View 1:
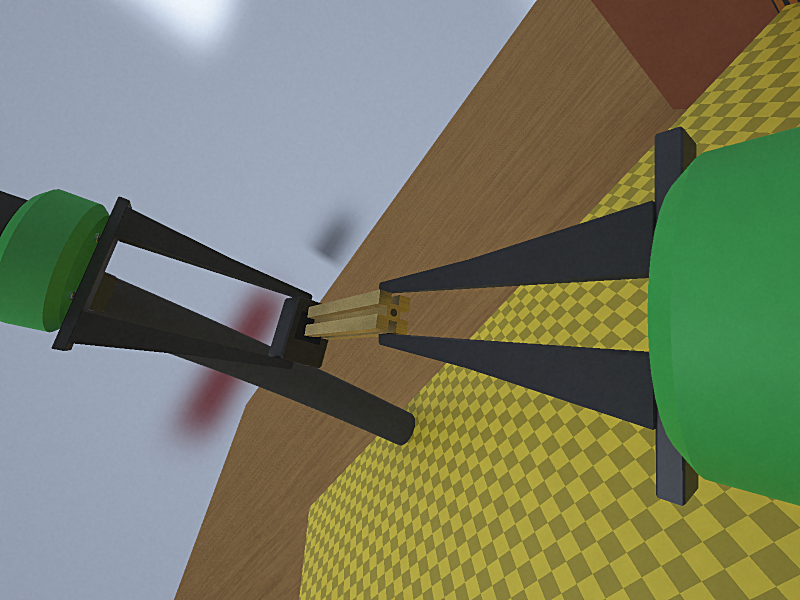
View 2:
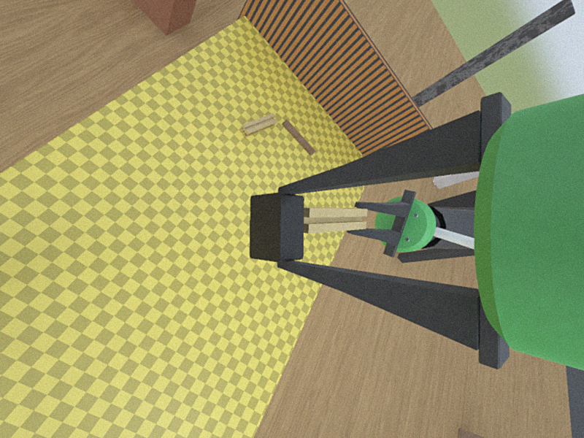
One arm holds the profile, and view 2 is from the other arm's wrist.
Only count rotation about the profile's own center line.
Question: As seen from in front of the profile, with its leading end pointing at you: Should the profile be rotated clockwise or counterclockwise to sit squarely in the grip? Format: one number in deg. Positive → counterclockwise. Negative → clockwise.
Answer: -11
